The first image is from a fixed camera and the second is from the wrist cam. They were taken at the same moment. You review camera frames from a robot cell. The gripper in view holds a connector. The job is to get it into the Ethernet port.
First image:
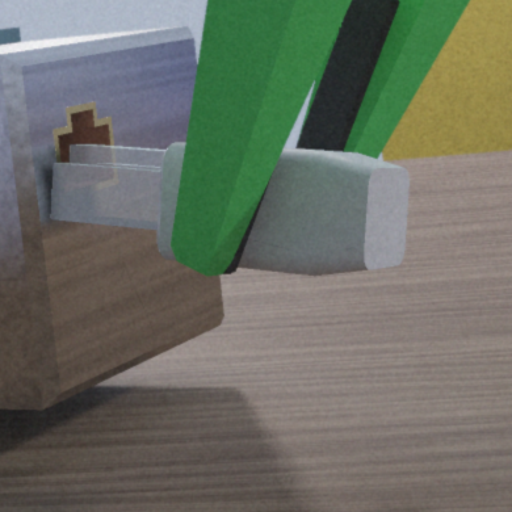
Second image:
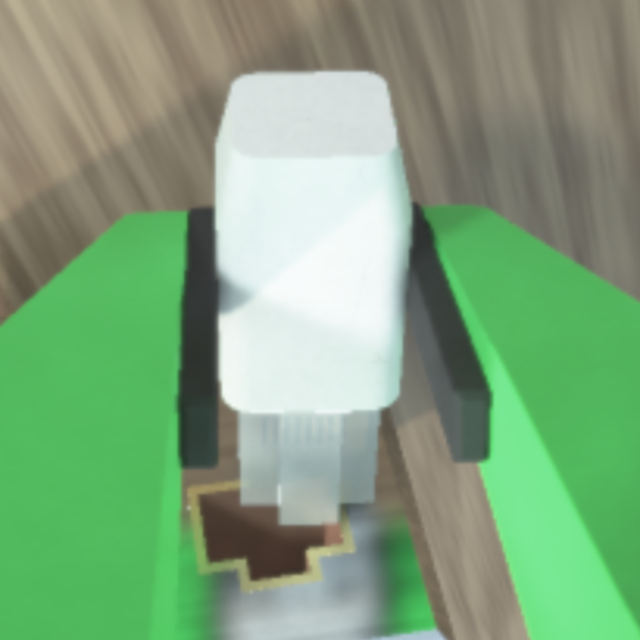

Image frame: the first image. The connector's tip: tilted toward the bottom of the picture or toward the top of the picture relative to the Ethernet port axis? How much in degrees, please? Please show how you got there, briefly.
Tip at [77, 190]
30 mm back along its center line: [305, 210]
If it were straight, that would be at [305, 178]
The difference has a component of 31.9 px toward the bottom of the picture
At about 8.99 px/mm, that's 31.9 / 8.99 = 3.5 mm
Its back end leans asin(3.5 / 30) = 7° that way, so its tip points toward the top of the picture
Answer: 7 degrees up

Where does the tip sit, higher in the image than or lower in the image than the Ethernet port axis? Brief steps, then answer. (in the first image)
Tip at [77, 190], Ethernet port at [86, 157]
Gap along the axis ≈ 0.5 mm
Pushed straight in, it lands at [73, 190]
Its miss has a component of 32.2 px toward the bottom of the picture
Scale that way ≈ 8.3 px/mm
Offset = 32.2 / 8.3 = 3.9 mm
Answer: Lower

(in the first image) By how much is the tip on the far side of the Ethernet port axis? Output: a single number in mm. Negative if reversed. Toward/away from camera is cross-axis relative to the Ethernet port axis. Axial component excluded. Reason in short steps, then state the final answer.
The first image: tip at [77, 190], Ethernet port at [86, 157]
The second image: tip at [305, 475], Ethernet port at [269, 519]
Let g be the gap along the axis, d the offset away from the first image's camera, and s the offset downward in the first image
s ≈ 3.9 mm
In the first image it looks -1.4 mm out along the axis: 0.85 g + 0.53 d - 0.01 s = -1.4
In the second image it looks 3.1 mm across the axis (right is positive): -1.0 d - 0.06 s = 3.1
Solving: g = 0.5 mm, d = -3.3 mm
Answer: -3.3

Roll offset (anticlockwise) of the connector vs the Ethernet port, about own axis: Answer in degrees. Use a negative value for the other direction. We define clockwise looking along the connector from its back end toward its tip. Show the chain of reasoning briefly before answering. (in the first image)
Across its tip, its midline runs from [75, 226] to [79, 153]
Matched to the Ethernet port, that would run from [77, 226] to [76, 153]
So it's rolled about 8° clockwise
Answer: -8

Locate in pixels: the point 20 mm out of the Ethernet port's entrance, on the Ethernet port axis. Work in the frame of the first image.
[233, 148]

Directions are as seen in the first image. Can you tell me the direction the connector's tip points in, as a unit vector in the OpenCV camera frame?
[-0.87, -0.09, 0.49]

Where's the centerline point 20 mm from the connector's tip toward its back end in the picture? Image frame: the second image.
[308, 311]

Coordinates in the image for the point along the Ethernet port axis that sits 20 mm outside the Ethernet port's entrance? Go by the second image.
[270, 378]

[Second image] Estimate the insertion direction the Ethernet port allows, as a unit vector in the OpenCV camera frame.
[0.02, 0.75, 0.66]

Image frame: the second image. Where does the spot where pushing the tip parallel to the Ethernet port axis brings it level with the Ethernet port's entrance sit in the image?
[304, 479]

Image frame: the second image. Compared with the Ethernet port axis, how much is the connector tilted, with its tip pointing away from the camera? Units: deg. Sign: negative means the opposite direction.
-7

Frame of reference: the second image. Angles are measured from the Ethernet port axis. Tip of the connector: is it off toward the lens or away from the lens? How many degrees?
Toward the lens, 7°
